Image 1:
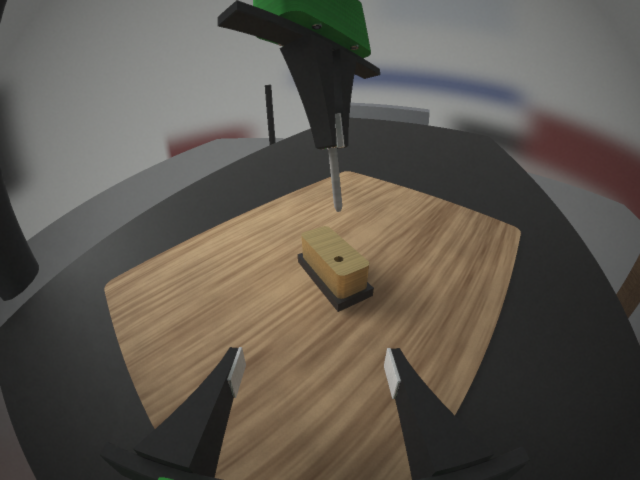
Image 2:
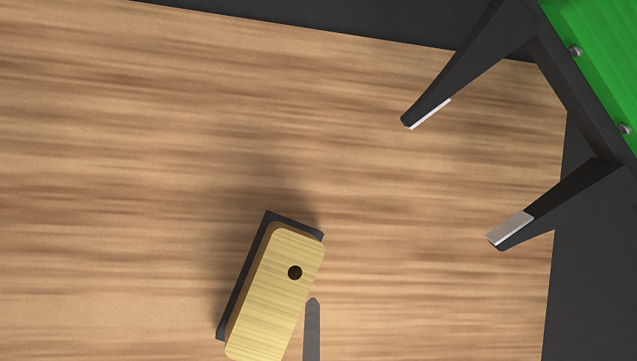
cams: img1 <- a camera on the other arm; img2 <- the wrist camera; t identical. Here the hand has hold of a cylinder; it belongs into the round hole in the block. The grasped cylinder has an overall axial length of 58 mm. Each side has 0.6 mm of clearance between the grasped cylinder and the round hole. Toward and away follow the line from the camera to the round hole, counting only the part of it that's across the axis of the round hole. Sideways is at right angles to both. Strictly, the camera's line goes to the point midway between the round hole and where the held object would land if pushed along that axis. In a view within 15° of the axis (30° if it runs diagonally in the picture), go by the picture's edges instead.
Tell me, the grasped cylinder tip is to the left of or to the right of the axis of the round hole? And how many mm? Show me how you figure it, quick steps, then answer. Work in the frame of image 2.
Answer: Tip at [312, 300], round hole at [294, 272]
Gap along the axis ≈ 31.7 mm
Pushed straight in, it lands at [296, 273]
Its miss has a component of 0.8 px to the right
Scale that way ≈ 2.67 px/mm
Offset = 0.8 / 2.67 = 0.3 mm
=> 0.3 mm right

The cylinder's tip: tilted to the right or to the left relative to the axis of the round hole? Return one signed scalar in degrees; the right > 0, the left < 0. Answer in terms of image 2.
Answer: +18

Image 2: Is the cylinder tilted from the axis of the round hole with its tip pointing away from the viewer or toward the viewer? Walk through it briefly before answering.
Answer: Tip at [312, 300]
20 mm back along its center line: [311, 346]
If it were straight, that would be at [328, 326]
The difference has a component of 9.2 px away from the viewer
At about 3.6 px/mm, that's 9.2 / 3.6 = 2.6 mm
Its back end leans asin(2.6 / 20) = 7° that way, so its tip points toward the viewer
=> Toward
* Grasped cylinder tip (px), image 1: [338, 211]
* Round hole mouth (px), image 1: [338, 259]
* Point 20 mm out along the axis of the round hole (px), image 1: [339, 230]
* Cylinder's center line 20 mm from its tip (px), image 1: [335, 173]
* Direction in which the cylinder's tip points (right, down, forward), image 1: [0.10, 0.96, 0.24]
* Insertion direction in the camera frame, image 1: [0.03, 0.83, 0.55]
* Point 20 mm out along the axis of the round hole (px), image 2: [304, 288]
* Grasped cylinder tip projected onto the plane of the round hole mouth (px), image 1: [338, 259]

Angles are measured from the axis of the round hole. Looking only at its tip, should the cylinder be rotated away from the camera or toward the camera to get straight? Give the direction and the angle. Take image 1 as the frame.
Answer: Away from the camera, 19°

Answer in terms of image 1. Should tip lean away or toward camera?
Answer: away
